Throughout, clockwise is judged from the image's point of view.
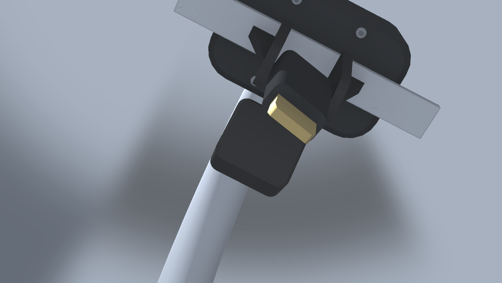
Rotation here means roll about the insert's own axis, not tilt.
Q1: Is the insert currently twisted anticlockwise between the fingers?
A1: no
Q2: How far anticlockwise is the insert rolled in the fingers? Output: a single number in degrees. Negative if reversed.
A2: -12
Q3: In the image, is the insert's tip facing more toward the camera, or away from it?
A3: toward
